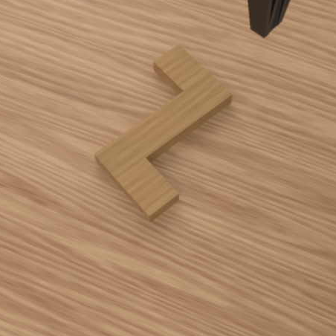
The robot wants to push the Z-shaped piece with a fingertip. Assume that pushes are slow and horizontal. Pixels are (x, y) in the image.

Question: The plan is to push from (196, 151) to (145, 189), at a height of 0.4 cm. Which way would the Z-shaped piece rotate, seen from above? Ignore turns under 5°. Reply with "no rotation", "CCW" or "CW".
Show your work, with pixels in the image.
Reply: In the image, it goes mostly left.
The center of mass is at (165, 127).
The push's line passes below the center of mass.
Pushing left, below the center of mass, turns it clockwise.
Answer: CW
